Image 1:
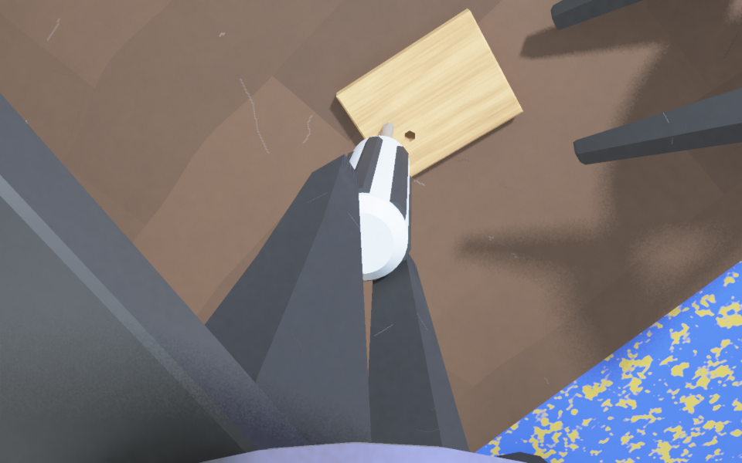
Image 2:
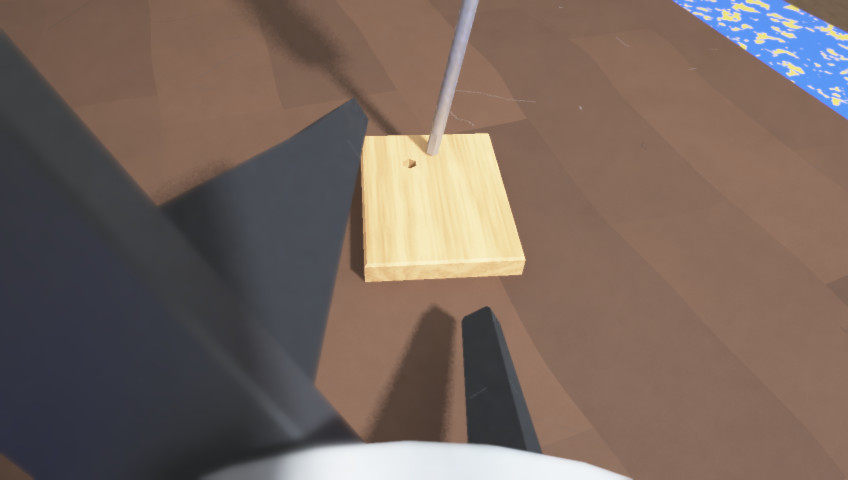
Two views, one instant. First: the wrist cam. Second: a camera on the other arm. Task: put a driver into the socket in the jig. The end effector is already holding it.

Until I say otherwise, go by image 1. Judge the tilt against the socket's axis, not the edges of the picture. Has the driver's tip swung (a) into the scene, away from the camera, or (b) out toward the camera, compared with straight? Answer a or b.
a
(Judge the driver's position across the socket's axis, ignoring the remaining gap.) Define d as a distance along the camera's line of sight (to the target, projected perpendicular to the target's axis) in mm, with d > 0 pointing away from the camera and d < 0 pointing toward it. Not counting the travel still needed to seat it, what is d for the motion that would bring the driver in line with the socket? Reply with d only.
6
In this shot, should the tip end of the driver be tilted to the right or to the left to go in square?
It should be tilted to the left.
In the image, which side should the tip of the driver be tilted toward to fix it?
Left
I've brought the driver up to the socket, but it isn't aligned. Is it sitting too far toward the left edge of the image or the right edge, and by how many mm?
The left edge, 9 mm
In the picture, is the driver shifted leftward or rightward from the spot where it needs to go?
It's shifted leftward.
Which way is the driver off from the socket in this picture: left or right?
left
